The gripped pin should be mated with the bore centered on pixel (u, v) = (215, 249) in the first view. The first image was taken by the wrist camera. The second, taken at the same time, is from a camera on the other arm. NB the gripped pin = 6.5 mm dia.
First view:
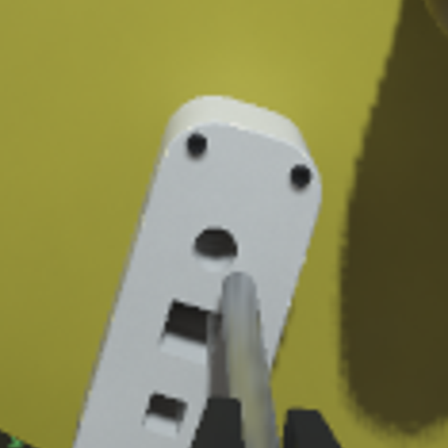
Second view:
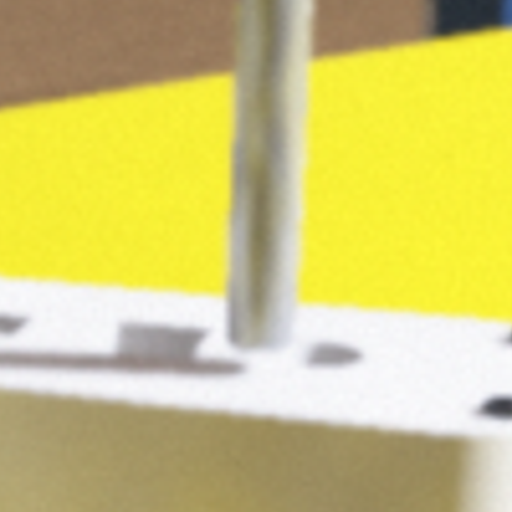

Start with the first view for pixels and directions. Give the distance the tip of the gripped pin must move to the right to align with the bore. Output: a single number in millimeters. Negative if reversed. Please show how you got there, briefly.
Leading end at (238, 287), bore at (215, 249)
Gap along the axis ≈ 2.3 mm
Pushed straight in, it lands at (237, 282)
Its miss has a component of 19.6 px to the right
Scale that way ≈ 5.23 px/mm
Offset = 19.6 / 5.23 = 3.7 mm
Answer: -3.7
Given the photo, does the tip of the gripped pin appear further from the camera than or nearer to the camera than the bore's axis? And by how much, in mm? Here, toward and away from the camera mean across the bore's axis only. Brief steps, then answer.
The first view: leading end at (238, 287), bore at (215, 249)
The second view: leading end at (259, 345), bore at (320, 354)
Let g be the gap along the axis, d the offset away from the first view's camera, and s the offset to the right in the first view
s ≈ 3.8 mm
In the first view it looks 7.0 mm out along the axis: 0.34 g + 0.94 d - 0.03 s = 7.0
In the second view it looks 0.6 mm out along the axis: 0.95 g - 0.07 d - 0.31 s = 0.6
Solving: g = 2.4 mm, d = 6.7 mm
Answer: Further, 6.7 mm
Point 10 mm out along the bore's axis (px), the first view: (216, 269)
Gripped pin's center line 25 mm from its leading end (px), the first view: (245, 349)
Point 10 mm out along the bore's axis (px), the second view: (326, 253)
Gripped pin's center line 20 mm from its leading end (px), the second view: (268, 134)
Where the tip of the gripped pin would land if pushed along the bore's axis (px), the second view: (258, 369)
